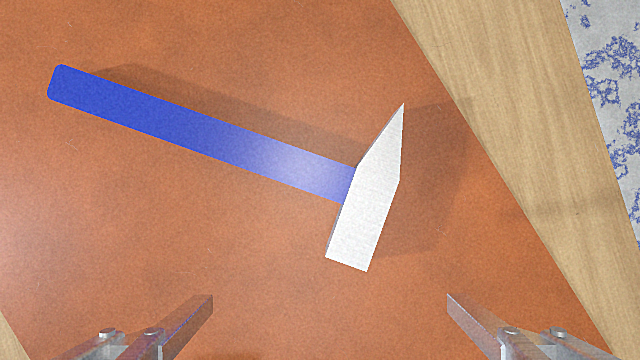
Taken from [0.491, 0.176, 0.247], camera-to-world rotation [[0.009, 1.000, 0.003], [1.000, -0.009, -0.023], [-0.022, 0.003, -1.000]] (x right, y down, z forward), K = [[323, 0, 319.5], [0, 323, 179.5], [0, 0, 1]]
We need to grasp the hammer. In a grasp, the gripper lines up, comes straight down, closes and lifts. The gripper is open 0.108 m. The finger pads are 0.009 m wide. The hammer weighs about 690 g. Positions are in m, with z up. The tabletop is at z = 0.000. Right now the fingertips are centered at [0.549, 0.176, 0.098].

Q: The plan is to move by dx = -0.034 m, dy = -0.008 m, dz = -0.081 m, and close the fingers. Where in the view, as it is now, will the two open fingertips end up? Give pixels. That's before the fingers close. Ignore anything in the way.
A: [240, 213] and [392, 211]

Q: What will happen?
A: It swings in the fingers, since they grip too far from its center of mass.
